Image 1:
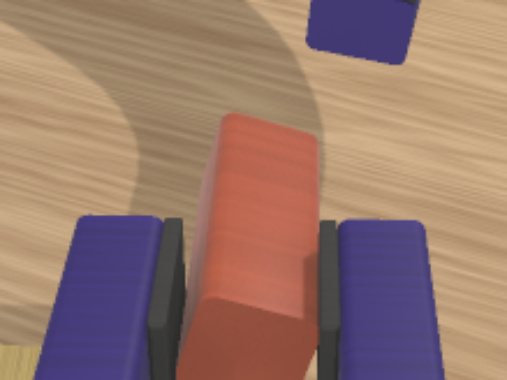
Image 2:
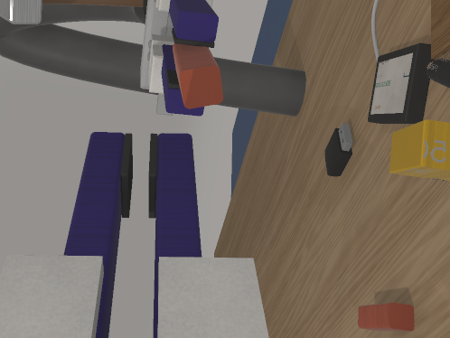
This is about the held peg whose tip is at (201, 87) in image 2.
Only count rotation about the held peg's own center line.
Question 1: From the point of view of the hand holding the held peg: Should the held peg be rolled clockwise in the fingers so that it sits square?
No
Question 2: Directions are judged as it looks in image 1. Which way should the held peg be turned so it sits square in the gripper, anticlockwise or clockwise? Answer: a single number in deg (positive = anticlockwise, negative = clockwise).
+16
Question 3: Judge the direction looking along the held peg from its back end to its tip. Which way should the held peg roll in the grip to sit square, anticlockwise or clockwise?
Anticlockwise
